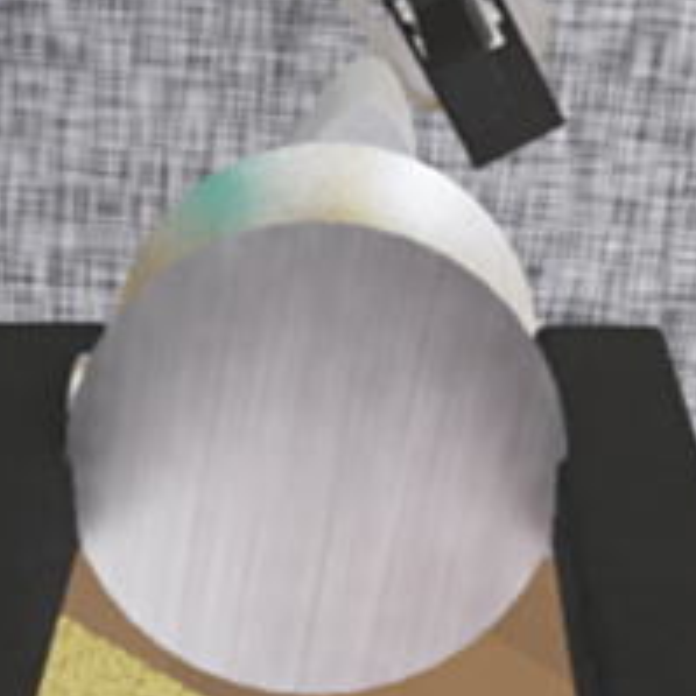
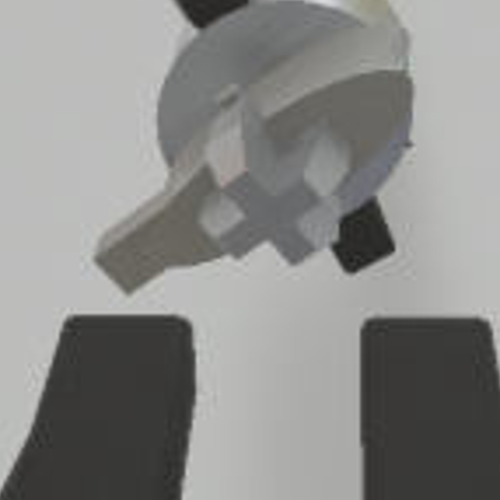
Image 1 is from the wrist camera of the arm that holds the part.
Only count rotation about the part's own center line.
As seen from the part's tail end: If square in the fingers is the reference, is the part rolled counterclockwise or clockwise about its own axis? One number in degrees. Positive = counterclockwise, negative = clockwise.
-9.8
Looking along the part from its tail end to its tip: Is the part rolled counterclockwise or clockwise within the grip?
clockwise
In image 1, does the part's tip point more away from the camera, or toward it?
away
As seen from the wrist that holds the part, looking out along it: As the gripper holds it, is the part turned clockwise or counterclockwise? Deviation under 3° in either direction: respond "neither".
clockwise
